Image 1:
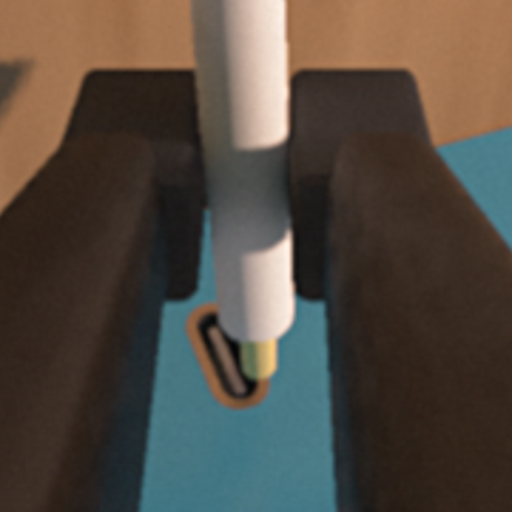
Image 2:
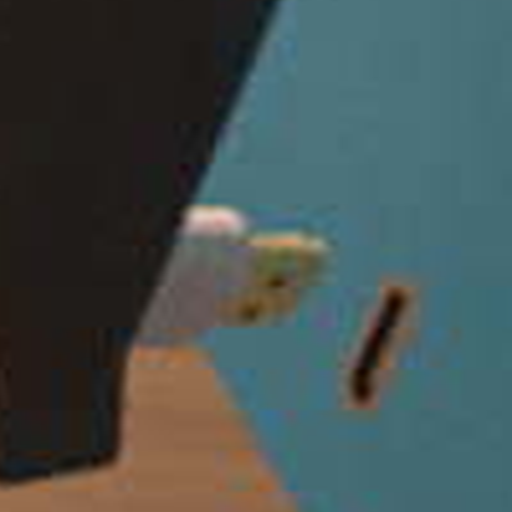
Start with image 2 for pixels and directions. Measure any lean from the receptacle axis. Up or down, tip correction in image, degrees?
Down 3°
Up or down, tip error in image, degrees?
Up 3°
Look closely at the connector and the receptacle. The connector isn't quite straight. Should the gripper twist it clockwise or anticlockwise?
anticlockwise
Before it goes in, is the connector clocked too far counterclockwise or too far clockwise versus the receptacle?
clockwise
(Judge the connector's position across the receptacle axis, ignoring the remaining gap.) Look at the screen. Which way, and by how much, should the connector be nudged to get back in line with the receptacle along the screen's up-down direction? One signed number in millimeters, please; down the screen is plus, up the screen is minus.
+3.7 mm
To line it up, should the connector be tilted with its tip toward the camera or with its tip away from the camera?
Tilt it 4° with its tip toward the camera.
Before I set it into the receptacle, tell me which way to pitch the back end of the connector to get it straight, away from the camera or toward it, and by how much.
Away from the camera by 4°
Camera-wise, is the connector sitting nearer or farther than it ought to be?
nearer
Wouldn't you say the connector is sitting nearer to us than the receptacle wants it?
Yes
